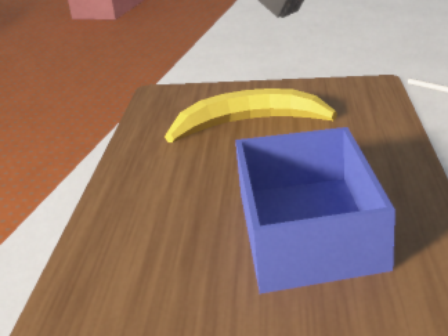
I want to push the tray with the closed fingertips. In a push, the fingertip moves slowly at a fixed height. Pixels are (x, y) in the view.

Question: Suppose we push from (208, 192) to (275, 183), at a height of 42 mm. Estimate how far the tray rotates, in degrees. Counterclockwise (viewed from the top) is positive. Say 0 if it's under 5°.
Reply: 0
